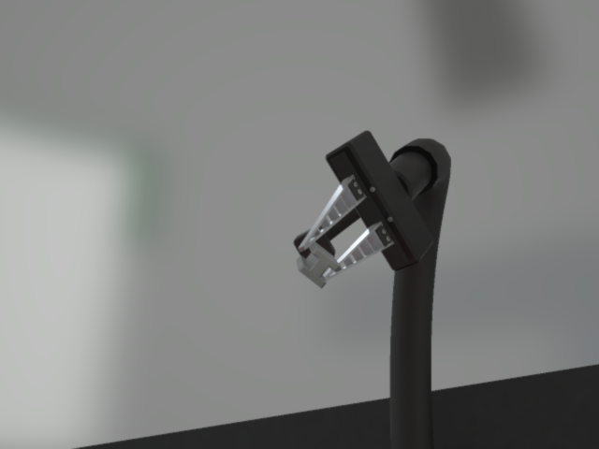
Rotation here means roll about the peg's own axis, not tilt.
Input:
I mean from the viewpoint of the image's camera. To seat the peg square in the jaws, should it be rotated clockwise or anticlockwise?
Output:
Clockwise
